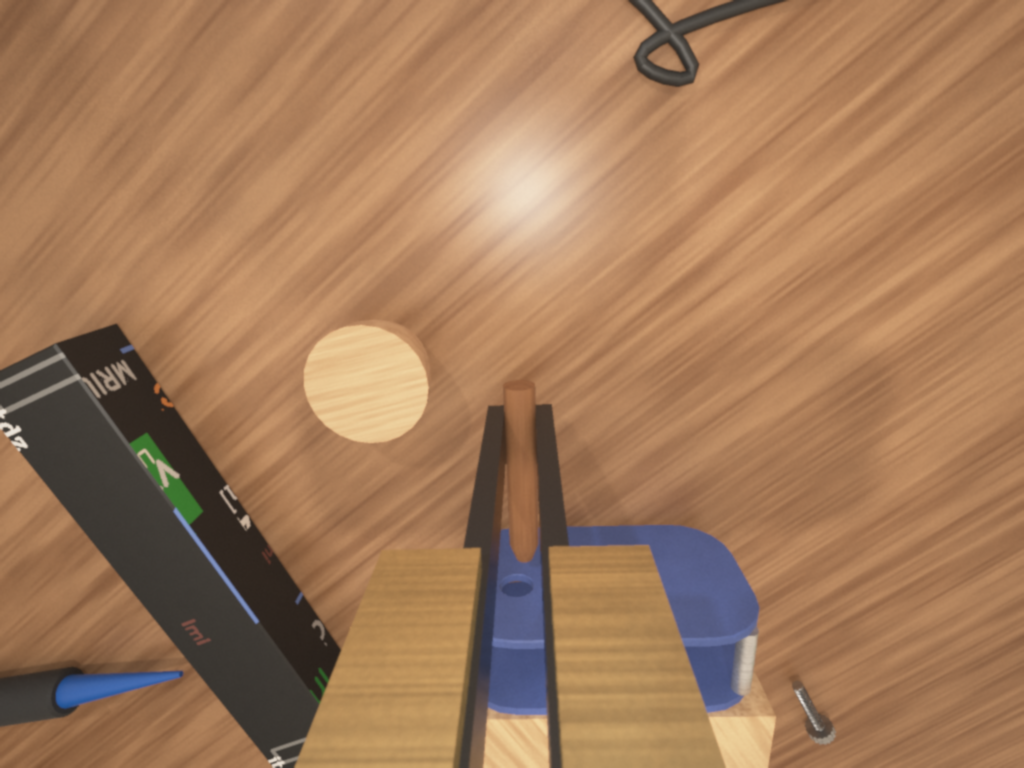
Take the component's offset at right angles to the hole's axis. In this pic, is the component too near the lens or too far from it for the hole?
Too far

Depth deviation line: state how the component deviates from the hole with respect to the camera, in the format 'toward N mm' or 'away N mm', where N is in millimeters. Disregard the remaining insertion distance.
away 3.3 mm

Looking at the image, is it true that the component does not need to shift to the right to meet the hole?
Yes
